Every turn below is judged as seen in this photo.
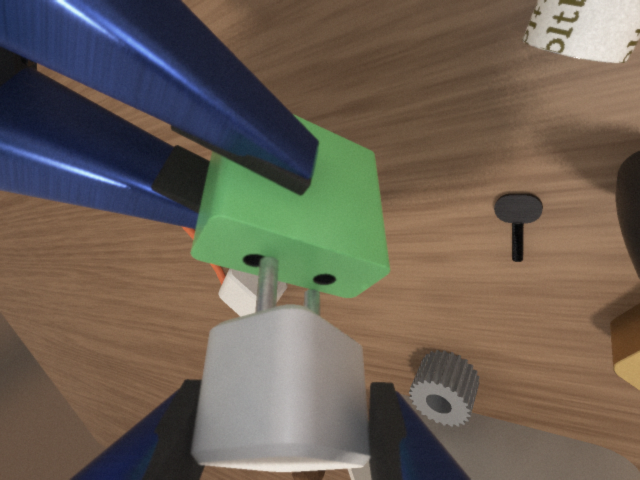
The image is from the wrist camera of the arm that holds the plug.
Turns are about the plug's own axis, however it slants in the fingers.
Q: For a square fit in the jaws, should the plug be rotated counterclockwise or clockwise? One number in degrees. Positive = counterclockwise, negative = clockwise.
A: -30
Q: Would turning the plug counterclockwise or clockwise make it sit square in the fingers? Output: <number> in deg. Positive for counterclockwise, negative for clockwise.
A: -30
